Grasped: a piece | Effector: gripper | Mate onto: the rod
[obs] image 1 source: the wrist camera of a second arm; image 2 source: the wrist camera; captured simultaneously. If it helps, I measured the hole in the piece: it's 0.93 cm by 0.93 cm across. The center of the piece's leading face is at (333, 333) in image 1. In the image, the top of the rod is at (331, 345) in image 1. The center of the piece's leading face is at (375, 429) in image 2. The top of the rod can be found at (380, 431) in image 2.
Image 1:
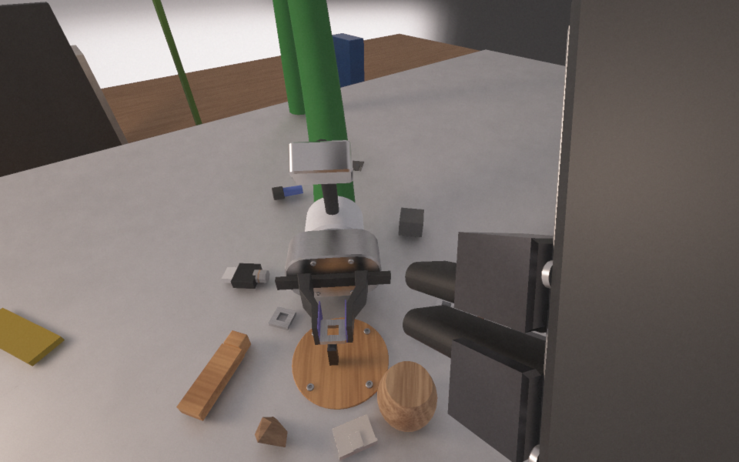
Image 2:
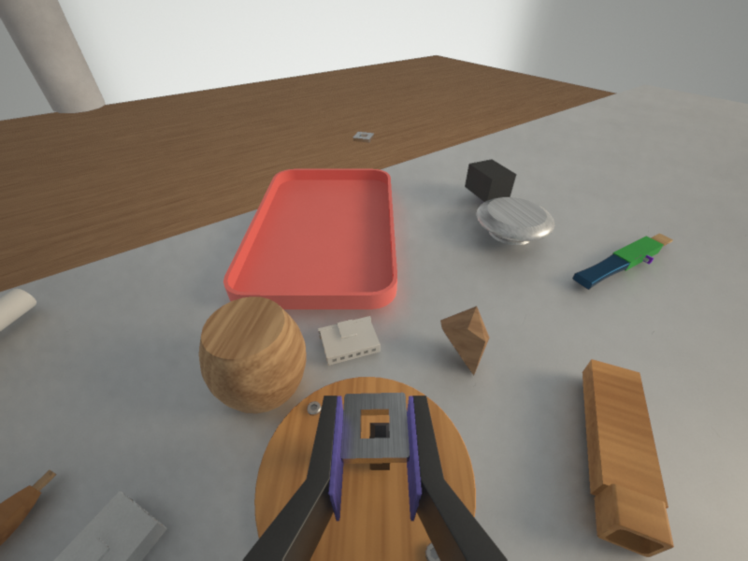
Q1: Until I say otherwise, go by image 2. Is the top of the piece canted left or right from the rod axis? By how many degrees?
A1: Left, 3°
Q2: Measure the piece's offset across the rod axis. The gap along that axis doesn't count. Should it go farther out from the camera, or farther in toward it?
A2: Farther out from the camera, 4 mm.
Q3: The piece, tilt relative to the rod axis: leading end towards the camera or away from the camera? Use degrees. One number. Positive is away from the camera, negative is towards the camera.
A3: 1
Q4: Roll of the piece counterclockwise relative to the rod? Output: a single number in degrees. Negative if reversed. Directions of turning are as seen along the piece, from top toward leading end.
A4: 1
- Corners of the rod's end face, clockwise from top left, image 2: (374, 425), (386, 425), (386, 437), (374, 436)
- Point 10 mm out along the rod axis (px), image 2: (380, 417)
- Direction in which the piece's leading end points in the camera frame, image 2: [0.04, 0.74, 0.67]
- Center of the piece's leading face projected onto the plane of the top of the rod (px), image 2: (375, 443)
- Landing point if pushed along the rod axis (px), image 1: (334, 340)
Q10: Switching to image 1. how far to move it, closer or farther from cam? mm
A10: closer, 4 mm
